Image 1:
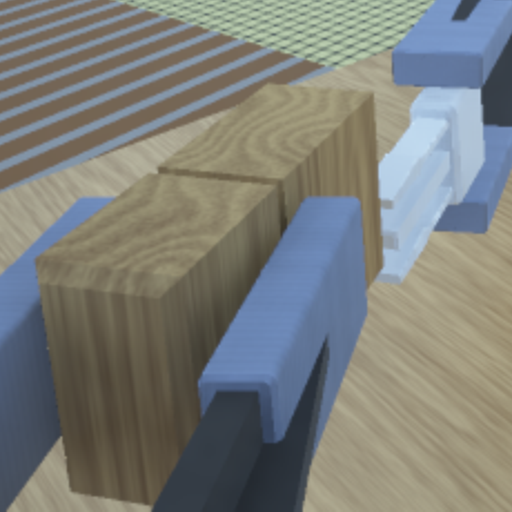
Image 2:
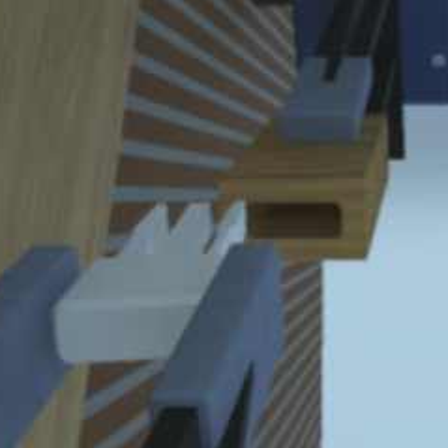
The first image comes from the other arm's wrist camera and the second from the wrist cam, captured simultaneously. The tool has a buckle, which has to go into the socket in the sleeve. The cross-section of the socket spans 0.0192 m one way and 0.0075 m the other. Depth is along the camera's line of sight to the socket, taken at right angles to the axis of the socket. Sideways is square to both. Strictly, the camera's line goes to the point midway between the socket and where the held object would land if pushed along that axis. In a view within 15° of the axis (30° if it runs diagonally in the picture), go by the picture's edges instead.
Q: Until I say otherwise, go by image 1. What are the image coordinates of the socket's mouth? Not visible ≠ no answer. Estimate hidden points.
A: (326, 176)

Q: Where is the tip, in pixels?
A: (379, 240)

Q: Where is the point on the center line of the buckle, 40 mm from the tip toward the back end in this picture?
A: (461, 116)

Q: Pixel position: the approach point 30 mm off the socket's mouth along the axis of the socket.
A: (403, 95)

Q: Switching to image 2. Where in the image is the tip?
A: (201, 217)

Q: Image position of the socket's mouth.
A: (293, 220)

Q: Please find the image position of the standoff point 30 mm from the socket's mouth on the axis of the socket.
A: (253, 297)

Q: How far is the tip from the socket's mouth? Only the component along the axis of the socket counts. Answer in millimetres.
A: 8 mm

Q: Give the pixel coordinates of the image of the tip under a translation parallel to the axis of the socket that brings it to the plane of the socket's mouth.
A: (214, 201)

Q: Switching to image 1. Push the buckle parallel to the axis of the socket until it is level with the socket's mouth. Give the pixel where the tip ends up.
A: (357, 269)

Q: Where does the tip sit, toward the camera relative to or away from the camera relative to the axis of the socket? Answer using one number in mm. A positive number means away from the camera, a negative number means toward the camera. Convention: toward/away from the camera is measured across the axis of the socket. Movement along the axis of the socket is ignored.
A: 9

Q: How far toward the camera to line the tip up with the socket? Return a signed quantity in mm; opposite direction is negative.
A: 9

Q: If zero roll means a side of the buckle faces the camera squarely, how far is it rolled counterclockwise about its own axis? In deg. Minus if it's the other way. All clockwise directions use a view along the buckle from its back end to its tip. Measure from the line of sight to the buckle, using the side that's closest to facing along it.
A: -33

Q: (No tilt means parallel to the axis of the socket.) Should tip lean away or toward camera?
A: toward

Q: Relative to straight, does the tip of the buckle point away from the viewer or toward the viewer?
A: away

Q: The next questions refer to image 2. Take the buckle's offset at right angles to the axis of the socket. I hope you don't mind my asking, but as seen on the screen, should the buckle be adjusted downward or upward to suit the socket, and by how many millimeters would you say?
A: Downward, 4 mm

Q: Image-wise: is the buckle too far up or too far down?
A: Too far up
